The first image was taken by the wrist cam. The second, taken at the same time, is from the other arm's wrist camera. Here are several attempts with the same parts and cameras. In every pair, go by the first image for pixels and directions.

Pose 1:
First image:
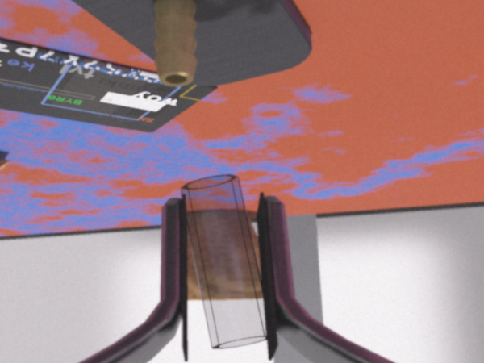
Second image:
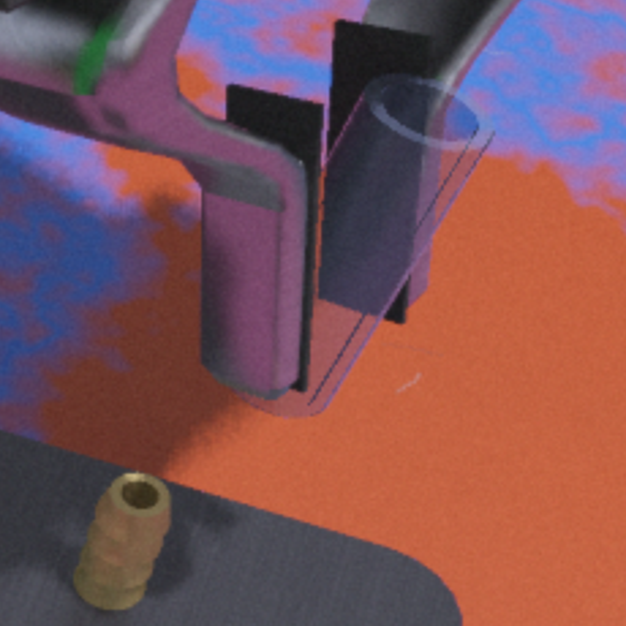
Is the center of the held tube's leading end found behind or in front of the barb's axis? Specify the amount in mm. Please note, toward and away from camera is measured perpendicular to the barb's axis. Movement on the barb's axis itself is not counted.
behind, 5.8 mm

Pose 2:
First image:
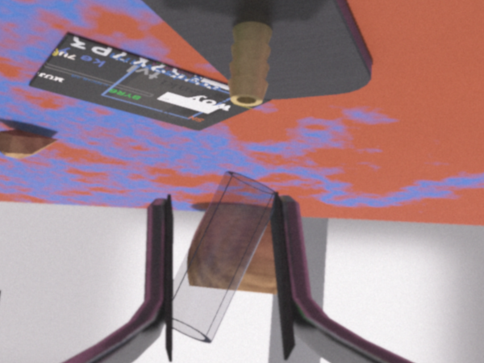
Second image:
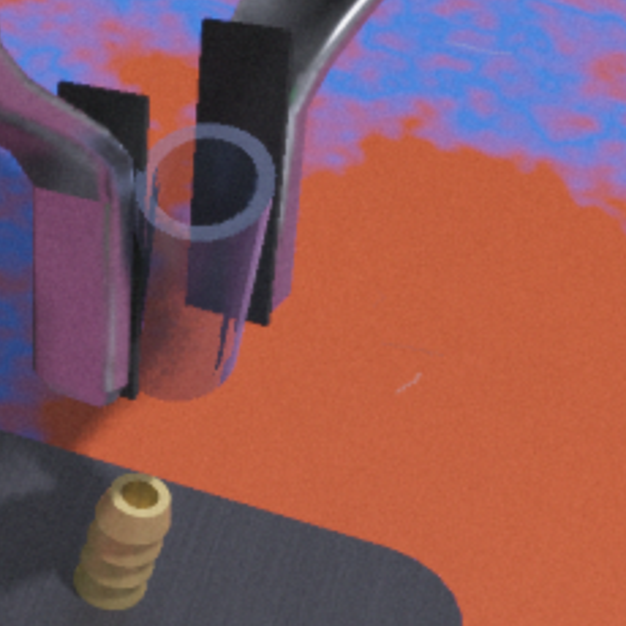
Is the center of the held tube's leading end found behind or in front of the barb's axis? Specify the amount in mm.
in front, 2.2 mm

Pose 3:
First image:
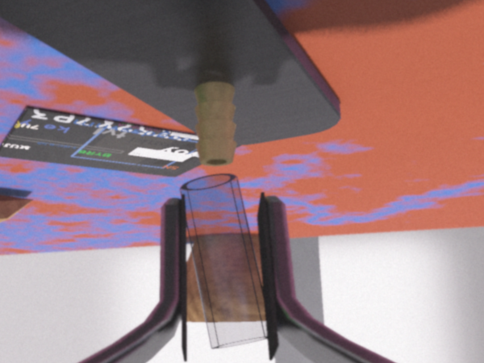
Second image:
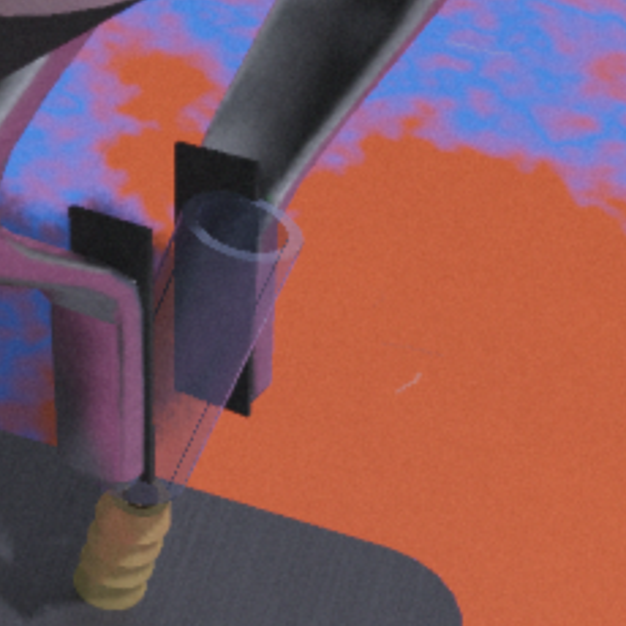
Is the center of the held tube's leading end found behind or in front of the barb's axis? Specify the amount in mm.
in front, 0.9 mm
